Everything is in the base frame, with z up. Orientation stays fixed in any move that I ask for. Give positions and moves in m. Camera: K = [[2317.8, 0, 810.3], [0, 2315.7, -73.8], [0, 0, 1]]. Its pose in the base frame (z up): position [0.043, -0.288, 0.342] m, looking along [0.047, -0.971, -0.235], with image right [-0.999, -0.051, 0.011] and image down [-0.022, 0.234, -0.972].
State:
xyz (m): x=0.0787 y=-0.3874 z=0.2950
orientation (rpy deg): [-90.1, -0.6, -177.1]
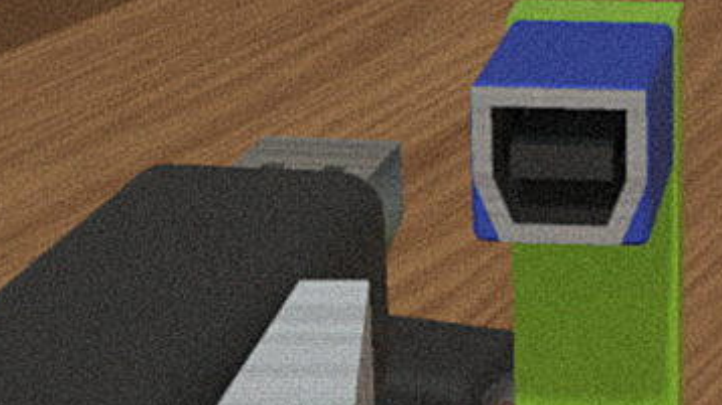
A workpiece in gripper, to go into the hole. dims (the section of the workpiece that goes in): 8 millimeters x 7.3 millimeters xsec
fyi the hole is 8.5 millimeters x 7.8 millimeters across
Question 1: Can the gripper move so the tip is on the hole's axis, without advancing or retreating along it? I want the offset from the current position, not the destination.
x=-0.0110 y=0.0000 z=-0.0019
